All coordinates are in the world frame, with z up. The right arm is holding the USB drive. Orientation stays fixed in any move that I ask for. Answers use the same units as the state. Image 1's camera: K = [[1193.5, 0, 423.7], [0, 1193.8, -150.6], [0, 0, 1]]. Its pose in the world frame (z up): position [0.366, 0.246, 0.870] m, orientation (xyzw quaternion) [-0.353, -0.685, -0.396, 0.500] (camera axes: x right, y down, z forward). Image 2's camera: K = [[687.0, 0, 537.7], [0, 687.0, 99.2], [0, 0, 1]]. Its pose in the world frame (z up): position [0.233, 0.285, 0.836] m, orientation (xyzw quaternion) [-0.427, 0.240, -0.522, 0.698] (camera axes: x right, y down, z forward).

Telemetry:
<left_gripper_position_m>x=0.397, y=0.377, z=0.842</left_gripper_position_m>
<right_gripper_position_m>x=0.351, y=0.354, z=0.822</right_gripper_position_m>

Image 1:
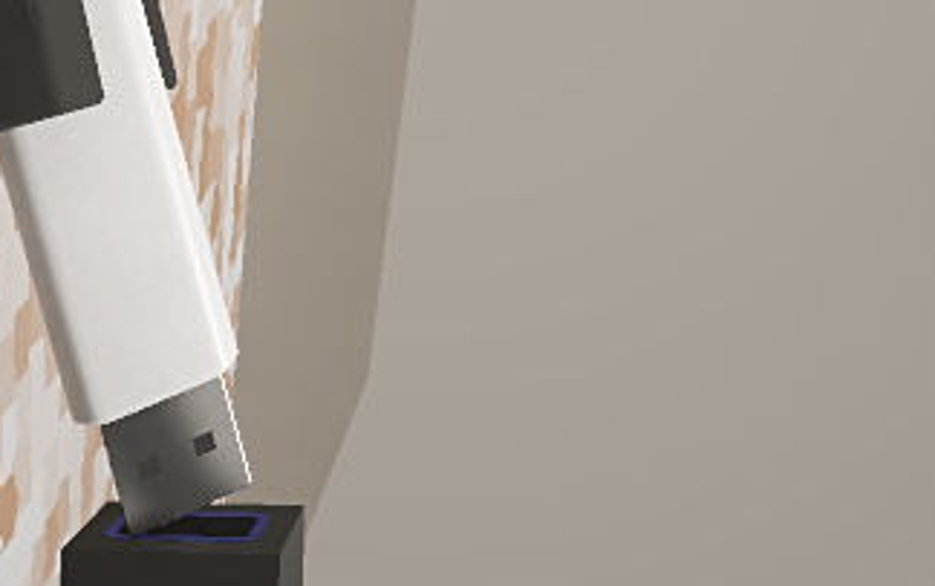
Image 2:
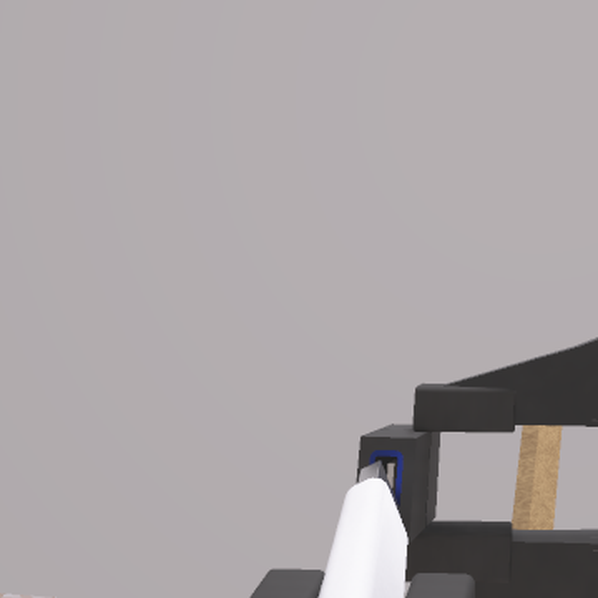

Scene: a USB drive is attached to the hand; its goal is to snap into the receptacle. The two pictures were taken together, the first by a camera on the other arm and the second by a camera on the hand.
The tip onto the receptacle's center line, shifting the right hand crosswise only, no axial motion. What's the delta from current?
x=0.000, y=0.000, z=0.000

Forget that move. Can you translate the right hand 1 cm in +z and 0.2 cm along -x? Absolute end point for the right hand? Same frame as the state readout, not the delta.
x=0.349, y=0.354, z=0.832
